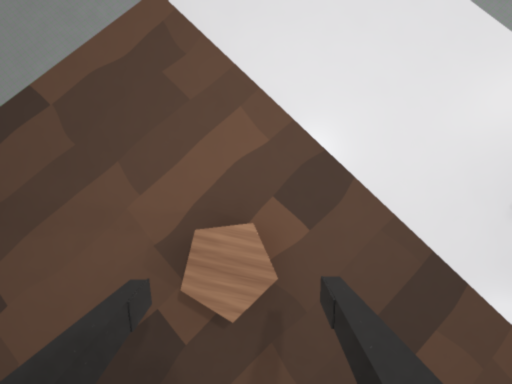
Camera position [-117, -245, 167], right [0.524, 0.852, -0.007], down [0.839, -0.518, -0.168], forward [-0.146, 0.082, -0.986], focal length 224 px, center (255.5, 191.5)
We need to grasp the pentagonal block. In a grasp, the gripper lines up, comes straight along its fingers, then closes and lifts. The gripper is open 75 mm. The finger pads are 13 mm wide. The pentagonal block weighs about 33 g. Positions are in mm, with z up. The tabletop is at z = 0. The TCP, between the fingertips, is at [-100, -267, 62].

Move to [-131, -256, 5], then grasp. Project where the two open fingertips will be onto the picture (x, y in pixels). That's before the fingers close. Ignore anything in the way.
[182, 222] and [287, 220]

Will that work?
Yes.
